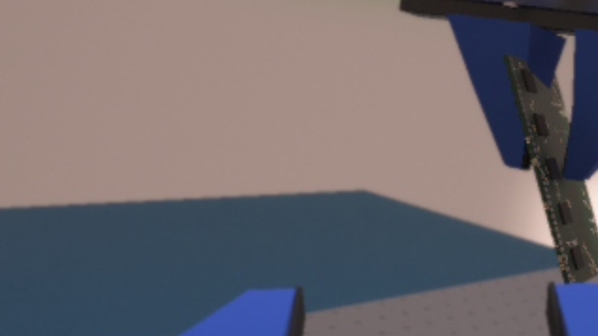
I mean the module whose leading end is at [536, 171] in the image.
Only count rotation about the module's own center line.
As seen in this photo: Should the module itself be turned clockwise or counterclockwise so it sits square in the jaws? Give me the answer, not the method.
Clockwise
